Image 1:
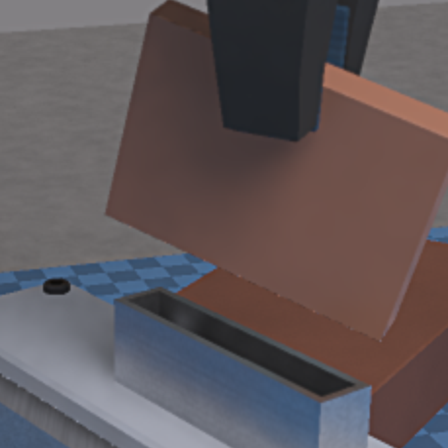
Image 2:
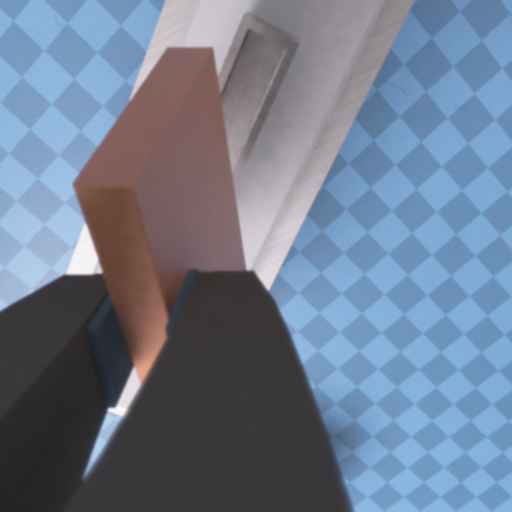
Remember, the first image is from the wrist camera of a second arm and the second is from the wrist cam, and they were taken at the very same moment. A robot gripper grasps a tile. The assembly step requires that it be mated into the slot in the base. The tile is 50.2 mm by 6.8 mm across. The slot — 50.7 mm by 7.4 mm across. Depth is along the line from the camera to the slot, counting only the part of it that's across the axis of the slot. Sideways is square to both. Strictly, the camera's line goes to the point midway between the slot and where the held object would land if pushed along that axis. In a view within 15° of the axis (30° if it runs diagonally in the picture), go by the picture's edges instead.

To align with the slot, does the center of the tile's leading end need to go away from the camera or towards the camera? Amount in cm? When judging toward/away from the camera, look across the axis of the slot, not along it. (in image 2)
0.0 cm
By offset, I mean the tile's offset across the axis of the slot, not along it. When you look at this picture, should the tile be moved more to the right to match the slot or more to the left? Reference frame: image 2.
left
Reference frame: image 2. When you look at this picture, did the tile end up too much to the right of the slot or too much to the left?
right
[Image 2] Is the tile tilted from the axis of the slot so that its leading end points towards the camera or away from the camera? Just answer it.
towards
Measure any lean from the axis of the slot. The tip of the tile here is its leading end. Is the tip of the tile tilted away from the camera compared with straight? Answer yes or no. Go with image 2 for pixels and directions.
no
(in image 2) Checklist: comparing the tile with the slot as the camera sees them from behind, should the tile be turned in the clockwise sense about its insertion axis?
Yes
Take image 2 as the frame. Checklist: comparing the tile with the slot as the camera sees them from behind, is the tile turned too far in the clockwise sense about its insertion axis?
No
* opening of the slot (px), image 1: (233, 339)
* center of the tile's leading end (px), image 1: (246, 267)
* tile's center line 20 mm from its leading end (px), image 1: (278, 165)
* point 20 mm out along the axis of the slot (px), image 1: (236, 224)
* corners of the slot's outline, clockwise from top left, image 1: (126, 299), (159, 290), (356, 385), (321, 397)
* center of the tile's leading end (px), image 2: (216, 194)
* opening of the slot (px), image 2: (211, 170)
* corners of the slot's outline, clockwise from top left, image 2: (248, 28), (287, 48), (179, 291), (144, 276)
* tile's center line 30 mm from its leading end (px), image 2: (167, 312)
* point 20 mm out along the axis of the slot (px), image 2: (197, 200)
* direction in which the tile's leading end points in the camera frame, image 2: [0.11, -0.69, 0.71]
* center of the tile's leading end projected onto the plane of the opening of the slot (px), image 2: (222, 176)
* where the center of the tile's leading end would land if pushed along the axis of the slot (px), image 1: (244, 336)
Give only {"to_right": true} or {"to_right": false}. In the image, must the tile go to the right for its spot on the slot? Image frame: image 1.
{"to_right": false}
